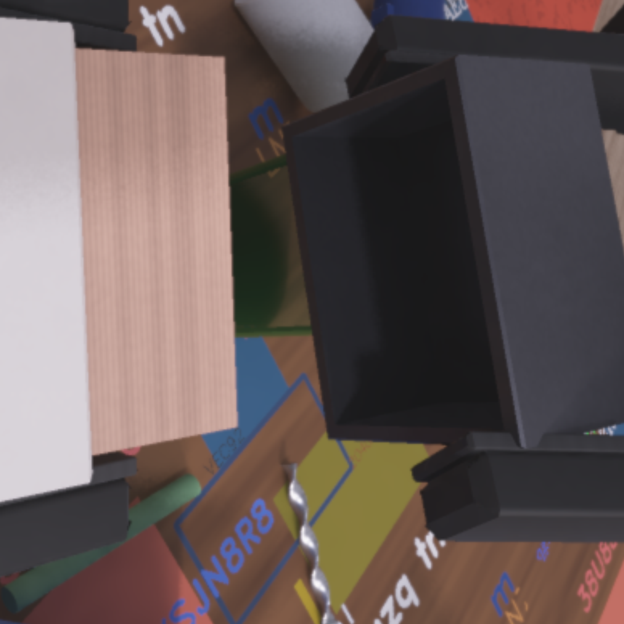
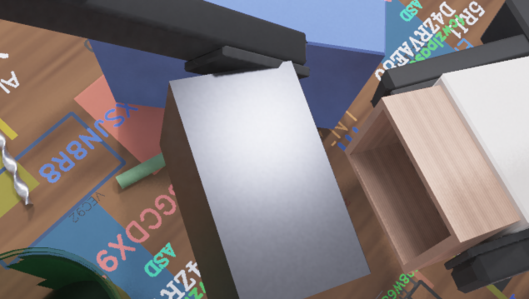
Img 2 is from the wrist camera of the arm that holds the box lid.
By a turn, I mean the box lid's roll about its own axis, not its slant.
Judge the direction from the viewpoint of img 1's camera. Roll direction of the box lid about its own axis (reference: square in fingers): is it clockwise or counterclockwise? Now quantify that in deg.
Clockwise, 17°

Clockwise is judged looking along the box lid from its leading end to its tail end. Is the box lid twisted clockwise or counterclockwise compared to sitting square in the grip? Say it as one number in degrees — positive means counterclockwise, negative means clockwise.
-17

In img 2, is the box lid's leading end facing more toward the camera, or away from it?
Away
